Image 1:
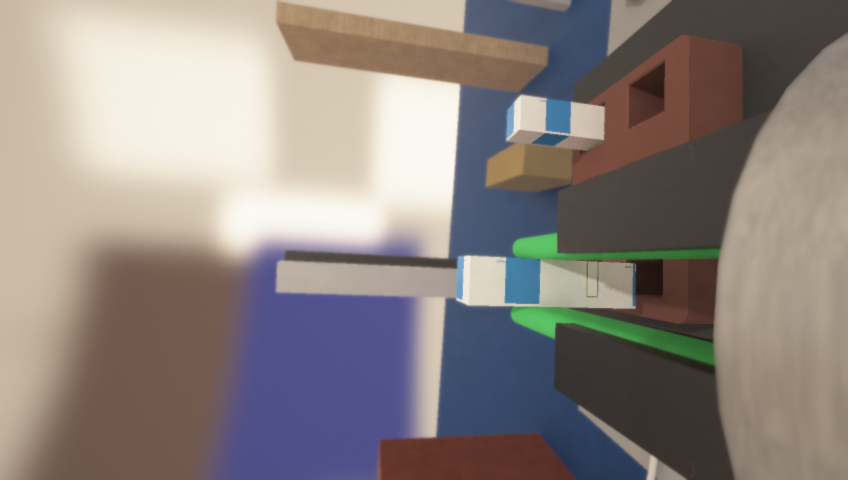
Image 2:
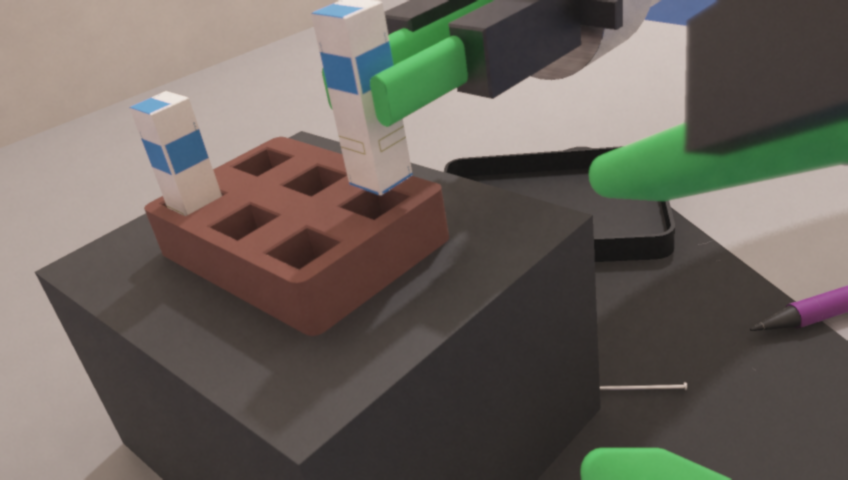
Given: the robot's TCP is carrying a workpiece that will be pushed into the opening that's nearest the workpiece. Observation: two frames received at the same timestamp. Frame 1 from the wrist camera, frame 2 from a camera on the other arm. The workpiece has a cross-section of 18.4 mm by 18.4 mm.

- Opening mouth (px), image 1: (641, 271)
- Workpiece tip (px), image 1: (620, 284)
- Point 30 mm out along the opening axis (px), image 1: (580, 268)
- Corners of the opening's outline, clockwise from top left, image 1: (625, 248), (661, 246), (661, 298), (624, 294)
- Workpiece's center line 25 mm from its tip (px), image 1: (568, 282)
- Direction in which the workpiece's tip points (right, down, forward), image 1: [0.98, 0.05, 0.18]
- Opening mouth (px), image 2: (374, 200)
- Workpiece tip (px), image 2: (381, 180)
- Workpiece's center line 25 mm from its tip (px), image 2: (369, 124)
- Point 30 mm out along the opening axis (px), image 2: (360, 135)
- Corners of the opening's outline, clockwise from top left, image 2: (339, 205), (375, 183), (410, 194), (374, 218)
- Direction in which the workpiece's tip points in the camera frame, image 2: [0.15, 0.83, 0.54]
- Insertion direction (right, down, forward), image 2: [0.15, 0.83, 0.53]
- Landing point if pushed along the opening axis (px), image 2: (385, 203)
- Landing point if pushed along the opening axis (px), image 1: (642, 285)
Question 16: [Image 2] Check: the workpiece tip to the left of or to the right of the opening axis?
Right
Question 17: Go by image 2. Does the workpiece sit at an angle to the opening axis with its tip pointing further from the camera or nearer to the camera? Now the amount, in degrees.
0 degrees
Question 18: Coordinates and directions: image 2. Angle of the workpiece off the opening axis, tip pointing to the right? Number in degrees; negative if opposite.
0
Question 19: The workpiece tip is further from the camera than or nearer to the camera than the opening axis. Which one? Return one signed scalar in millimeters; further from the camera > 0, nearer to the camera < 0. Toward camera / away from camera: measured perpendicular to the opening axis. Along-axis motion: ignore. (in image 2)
-4.4
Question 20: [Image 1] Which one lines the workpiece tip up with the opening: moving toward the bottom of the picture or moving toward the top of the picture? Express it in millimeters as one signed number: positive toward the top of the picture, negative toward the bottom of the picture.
6.1
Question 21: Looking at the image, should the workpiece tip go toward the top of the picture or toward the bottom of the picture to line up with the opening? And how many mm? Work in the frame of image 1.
6.1 mm up
